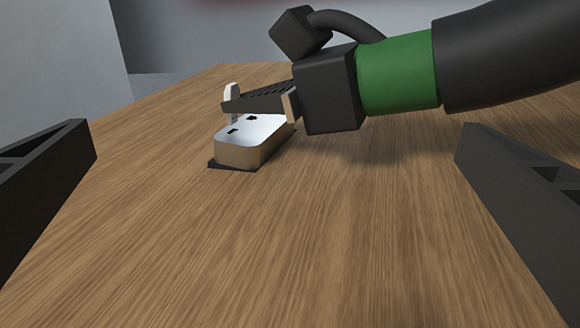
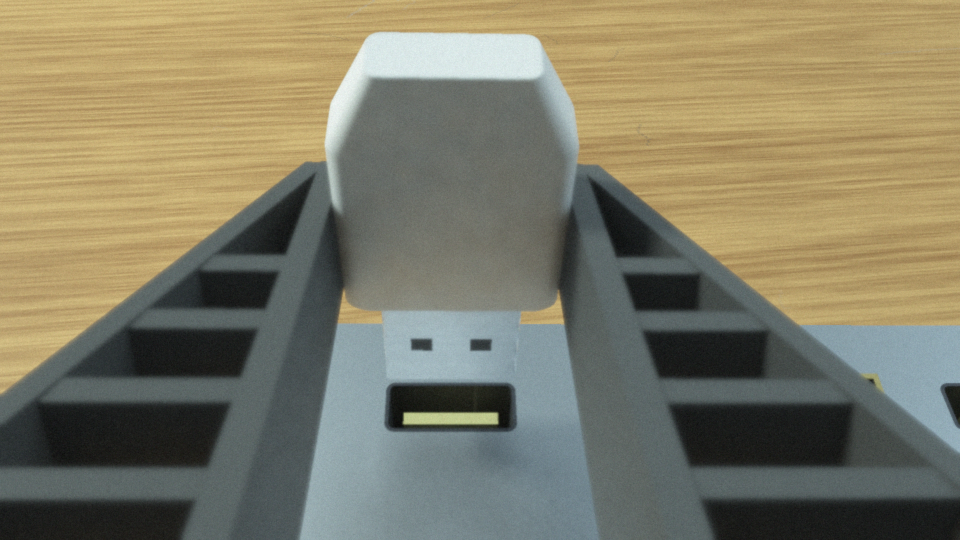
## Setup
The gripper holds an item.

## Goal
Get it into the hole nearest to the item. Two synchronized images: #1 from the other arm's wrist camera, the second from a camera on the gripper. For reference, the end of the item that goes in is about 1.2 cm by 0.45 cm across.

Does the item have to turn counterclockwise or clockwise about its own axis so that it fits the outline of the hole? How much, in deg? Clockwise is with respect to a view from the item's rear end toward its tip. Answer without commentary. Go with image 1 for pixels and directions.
0 deg
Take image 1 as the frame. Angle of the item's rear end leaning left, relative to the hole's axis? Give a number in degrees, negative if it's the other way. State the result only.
0
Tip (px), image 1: (232, 122)
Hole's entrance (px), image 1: (232, 131)
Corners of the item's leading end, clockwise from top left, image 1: (226, 124), (233, 120), (237, 121), (231, 125)
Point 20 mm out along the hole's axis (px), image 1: (232, 110)
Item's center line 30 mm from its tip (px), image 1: (231, 89)
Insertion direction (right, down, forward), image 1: [-0.05, 0.89, 0.46]
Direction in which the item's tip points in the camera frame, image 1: [-0.06, 0.89, 0.46]
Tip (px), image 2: (451, 360)
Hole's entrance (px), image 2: (450, 406)
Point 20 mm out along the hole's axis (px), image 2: (451, 279)
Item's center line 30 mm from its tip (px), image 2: (452, 114)
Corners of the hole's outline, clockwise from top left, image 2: (390, 385), (511, 385), (513, 428), (387, 428)
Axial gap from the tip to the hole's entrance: 8 mm
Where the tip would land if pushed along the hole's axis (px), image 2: (451, 406)
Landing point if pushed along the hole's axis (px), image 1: (232, 131)
